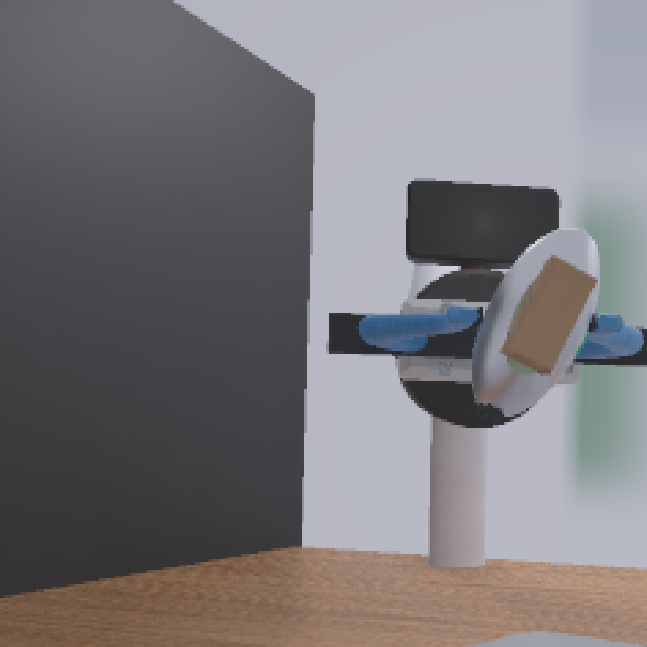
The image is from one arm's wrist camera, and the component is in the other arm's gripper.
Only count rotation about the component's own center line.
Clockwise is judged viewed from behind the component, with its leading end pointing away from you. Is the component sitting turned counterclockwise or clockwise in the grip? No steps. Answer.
Counterclockwise
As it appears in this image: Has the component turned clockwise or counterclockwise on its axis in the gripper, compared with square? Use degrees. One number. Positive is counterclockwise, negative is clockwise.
-25
